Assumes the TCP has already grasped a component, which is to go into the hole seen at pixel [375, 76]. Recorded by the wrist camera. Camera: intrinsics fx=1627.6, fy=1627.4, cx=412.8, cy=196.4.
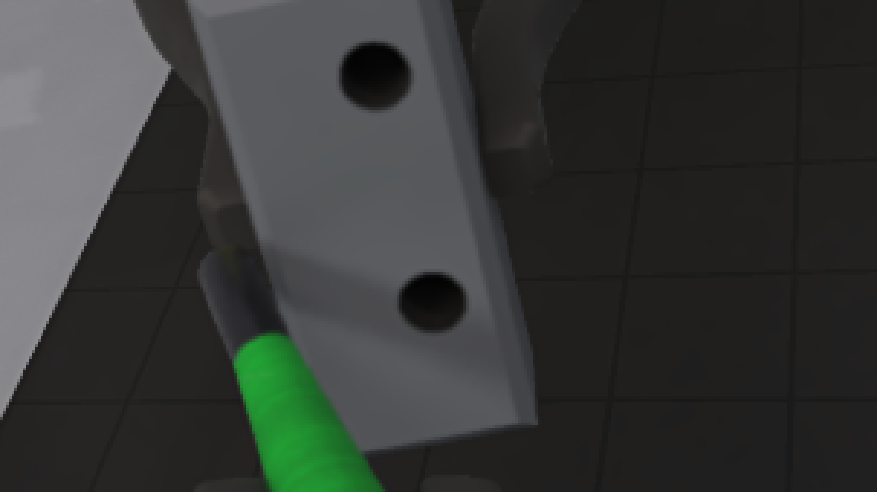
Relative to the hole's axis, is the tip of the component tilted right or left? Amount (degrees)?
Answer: left, 24°

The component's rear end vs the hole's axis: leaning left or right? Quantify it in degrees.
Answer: right, 24°

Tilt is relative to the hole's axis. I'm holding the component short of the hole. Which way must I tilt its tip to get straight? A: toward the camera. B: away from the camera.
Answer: B

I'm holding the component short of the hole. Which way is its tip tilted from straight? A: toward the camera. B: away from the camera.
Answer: A

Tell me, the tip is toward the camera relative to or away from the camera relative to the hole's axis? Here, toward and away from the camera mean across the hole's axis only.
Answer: away

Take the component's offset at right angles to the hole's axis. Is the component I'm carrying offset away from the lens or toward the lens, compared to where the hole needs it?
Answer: It's offset away from the lens.

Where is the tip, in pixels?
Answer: (225, 267)

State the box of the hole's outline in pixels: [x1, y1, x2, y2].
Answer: [340, 43, 409, 108]

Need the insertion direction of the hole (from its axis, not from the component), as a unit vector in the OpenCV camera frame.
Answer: [0.02, -0.41, 0.91]

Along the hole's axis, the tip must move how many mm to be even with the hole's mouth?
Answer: 1.6 mm

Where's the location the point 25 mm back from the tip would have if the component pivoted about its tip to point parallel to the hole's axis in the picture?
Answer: (185, 410)

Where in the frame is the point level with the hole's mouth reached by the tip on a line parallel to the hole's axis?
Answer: (228, 259)
